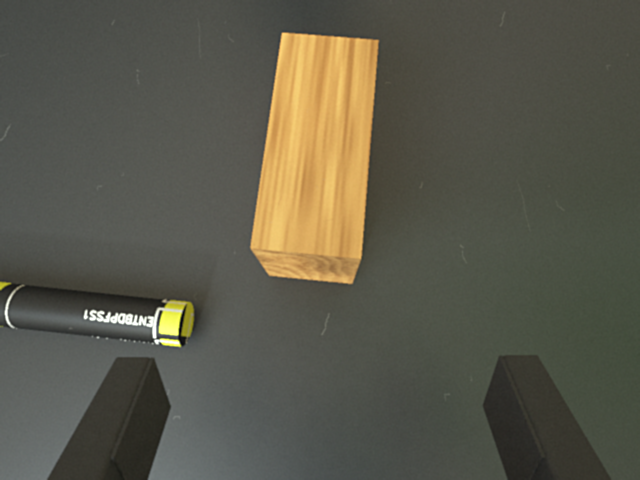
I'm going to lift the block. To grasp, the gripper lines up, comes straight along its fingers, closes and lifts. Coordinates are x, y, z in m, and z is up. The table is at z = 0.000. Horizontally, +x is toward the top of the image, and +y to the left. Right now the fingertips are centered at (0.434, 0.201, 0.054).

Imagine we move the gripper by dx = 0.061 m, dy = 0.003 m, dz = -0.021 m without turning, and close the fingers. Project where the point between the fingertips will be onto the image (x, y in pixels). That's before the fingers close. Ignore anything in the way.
(317, 186)

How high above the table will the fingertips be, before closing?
0.033 m

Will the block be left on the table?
No.
